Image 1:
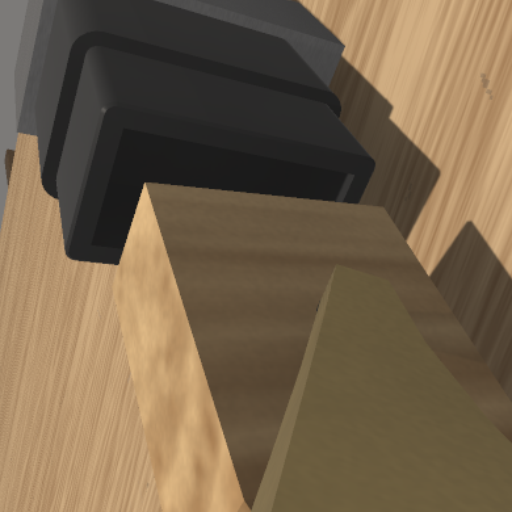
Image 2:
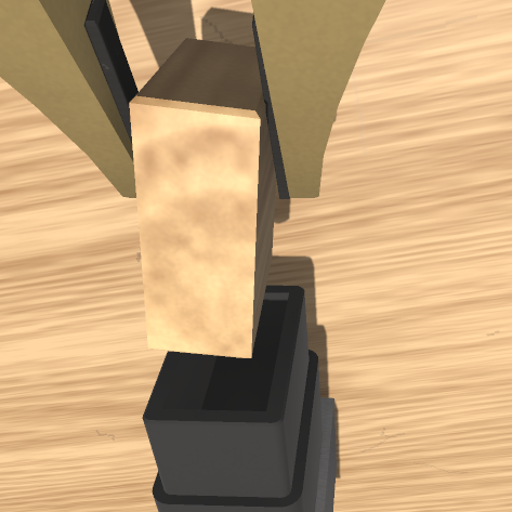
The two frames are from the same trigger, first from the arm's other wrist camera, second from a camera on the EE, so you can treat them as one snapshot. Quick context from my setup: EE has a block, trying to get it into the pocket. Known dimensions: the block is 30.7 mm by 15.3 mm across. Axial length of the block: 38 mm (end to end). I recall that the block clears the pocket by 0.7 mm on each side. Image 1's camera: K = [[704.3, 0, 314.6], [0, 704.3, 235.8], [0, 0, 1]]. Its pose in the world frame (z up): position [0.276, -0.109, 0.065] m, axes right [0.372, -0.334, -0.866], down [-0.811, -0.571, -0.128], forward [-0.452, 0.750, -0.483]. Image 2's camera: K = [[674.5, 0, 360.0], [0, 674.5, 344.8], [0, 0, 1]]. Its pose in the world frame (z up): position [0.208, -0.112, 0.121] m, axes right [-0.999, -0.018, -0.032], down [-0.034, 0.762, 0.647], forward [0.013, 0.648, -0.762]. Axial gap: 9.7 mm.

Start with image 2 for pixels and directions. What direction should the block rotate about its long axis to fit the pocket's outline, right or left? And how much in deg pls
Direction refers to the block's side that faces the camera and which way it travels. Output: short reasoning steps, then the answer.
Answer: Across its leading end, its midline runs from (175, 296) to (258, 305)
Matched to the pocket, that would run from (175, 296) to (258, 306)
So it's rolled about 2° right
Answer: left, 2°

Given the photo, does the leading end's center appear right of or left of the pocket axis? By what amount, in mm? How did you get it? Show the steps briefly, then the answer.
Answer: Leading end at (217, 301), pocket at (232, 345)
Gap along the axis ≈ 9.7 mm
Pushed straight in, it lands at (224, 344)
Its miss has a component of 7.3 px left
Scale that way ≈ 5.72 px/mm
Offset = 7.3 / 5.72 = 1.3 mm
Answer: left, 1.3 mm

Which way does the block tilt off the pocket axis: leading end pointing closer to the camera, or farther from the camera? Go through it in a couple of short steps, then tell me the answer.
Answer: If it were straight, the block would be seen about 54° from end-on
It's seen about 56° from end-on
Its tail end leans 56 - 54 = 2° farther from the camera, so its leading end points closer to the camera
Answer: closer

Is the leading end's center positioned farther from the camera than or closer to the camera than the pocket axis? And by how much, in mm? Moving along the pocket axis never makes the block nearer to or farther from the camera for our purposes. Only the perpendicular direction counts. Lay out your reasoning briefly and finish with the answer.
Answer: Image 2: leading end at (217, 301), pocket at (232, 345)
Image 1: leading end at (251, 241), pocket at (228, 208)
Let g be the gap along the axis, d the offset away from image 2's camera, and s the offset to the right in image 2
s ≈ -1.3 mm
In image 2 it looks 7.7 mm out along the axis: 0.77 g + 0.64 d = 7.7
In image 1 it looks 0.9 mm across the axis (right is positive): 0.92 d - 0.39 s = 0.9
Solving: g = 9.6 mm, d = 0.4 mm
Answer: farther, 0.4 mm

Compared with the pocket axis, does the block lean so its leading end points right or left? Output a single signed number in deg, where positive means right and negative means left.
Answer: -8

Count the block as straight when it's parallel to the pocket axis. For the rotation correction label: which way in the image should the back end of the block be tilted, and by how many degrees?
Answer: Left, 8°
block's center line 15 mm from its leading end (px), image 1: (292, 334)
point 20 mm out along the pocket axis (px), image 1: (273, 303)
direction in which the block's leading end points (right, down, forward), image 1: [-0.35, -0.66, 0.66]
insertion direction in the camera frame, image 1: [-0.34, -0.56, 0.76]
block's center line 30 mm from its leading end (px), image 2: (216, 125)
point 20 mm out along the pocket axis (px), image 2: (216, 249)
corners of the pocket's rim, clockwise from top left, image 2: (204, 291), (289, 293), (266, 411), (162, 408)
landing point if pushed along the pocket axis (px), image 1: (231, 200)
